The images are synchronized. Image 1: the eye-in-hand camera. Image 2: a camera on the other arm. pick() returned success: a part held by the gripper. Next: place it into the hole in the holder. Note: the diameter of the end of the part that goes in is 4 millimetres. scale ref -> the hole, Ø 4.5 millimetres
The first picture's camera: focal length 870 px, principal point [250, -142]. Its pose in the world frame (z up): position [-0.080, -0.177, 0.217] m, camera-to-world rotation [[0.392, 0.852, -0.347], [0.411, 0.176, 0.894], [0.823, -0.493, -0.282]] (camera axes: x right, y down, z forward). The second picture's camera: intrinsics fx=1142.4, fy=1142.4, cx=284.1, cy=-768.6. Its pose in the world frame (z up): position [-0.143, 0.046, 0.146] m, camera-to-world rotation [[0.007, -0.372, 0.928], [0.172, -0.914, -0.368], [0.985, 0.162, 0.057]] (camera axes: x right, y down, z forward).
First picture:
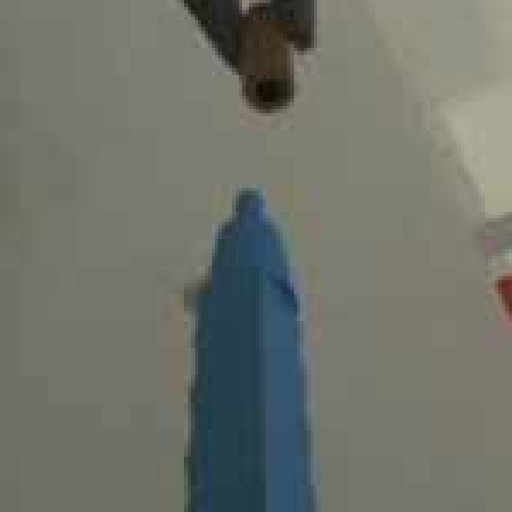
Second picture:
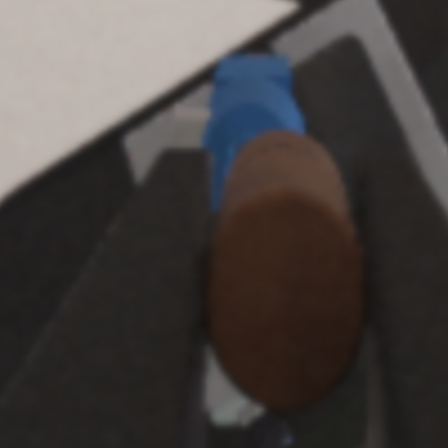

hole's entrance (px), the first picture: [268, 91]
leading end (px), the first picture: [249, 201]
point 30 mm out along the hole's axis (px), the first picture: [275, 221]
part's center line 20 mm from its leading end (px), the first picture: [250, 323]
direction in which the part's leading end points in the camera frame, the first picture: [-0.01, -0.30, 0.95]
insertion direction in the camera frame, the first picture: [-0.01, -0.30, 0.95]
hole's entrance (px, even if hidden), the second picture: [282, 206]
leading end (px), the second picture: [247, 172]
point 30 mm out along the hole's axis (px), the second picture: [280, 142]
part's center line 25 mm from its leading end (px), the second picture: [252, 132]
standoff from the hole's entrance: 26 mm
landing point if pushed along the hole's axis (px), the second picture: [239, 237]
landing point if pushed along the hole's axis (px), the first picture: [248, 91]

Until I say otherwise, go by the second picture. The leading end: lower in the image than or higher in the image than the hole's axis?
lower

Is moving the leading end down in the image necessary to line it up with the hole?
no

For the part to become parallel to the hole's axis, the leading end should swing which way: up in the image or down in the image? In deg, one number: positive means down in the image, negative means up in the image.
0
